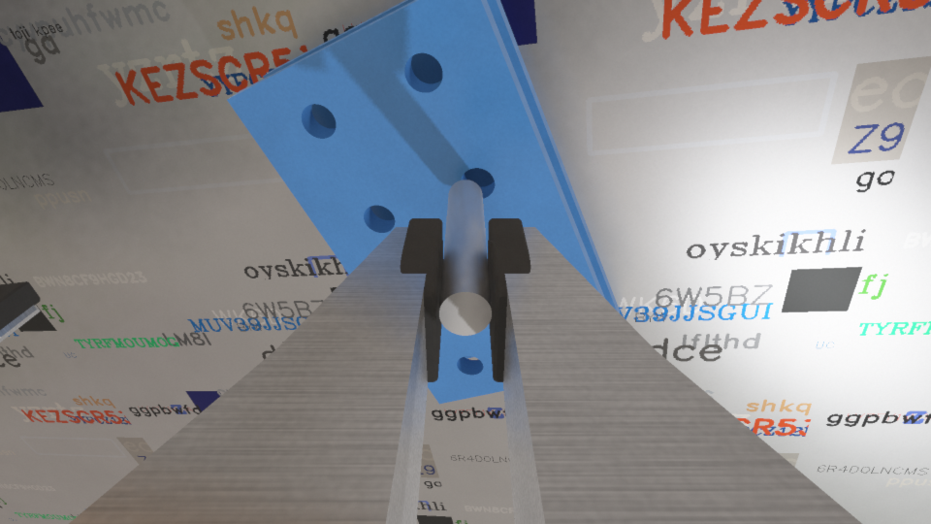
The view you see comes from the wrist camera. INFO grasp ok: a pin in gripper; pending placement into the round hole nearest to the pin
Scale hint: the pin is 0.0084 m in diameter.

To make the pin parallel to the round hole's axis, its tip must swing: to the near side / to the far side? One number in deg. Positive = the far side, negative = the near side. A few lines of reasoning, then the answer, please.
If it were straight, the pin would be seen about 29° from end-on
It's seen about 21° from end-on
Its rear end leans 29 - 21 = 8° to the near side, so its tip points to the far side
Final answer: -8
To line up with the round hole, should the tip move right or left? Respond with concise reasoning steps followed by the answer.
Tip at x=465, y=195, round hole at x=477, y=183
Gap along the axis ≈ 5.0 mm
Pushed straight in, it lands at x=468, y=186
Its miss has a component of 8.4 px left
Scale that way ≈ 3.93 px/mm
Offset = 8.4 / 3.93 = 2.1 mm
Final answer: Right
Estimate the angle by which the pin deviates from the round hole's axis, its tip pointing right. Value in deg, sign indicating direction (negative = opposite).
-6
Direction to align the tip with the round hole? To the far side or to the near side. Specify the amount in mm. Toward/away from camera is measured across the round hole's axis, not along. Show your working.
Tip at x=465, y=195, round hole at x=477, y=183
Gap along the axis ≈ 5.0 mm
Pushed straight in, it lands at x=468, y=186
Its miss has a component of 5.1 px to the far side
Scale that way ≈ 3.5 px/mm
Offset = 5.1 / 3.5 = 1.5 mm
Final answer: Near side, 1.5 mm
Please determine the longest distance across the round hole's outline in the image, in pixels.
35 px
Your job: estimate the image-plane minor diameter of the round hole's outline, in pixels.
31 px
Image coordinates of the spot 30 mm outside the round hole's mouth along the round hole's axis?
x=460, y=250
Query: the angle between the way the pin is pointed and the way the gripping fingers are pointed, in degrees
0°
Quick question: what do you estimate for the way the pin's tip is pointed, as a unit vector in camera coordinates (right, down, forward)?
[0.00, -0.48, 0.88]
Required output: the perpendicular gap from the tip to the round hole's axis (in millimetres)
2.6 mm
